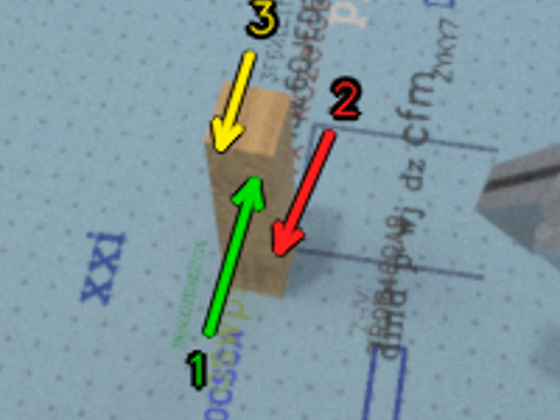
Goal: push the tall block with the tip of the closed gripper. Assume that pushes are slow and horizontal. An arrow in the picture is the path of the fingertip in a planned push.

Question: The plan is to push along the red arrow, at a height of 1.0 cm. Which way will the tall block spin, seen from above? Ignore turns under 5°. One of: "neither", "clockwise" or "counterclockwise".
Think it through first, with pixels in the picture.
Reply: The push goes from (329, 134) to (279, 249).
In the picture, it goes mostly down.
The center of mass is at (255, 198). Projected to the push's height, it's at (260, 254).
The push's line passes right of the center of mass.
Pushing down, right of the center of mass, turns it clockwise.
Answer: clockwise
